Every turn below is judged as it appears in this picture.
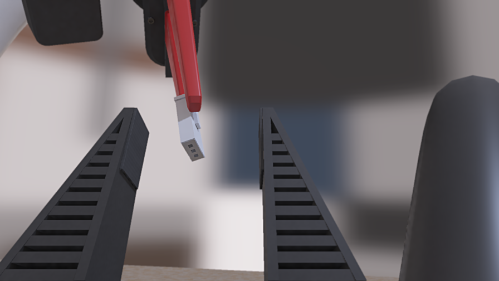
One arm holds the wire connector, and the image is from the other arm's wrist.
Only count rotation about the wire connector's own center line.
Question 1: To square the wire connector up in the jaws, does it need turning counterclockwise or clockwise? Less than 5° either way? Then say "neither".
clockwise
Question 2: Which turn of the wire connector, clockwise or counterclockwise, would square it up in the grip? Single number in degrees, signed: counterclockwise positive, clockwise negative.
-22.8
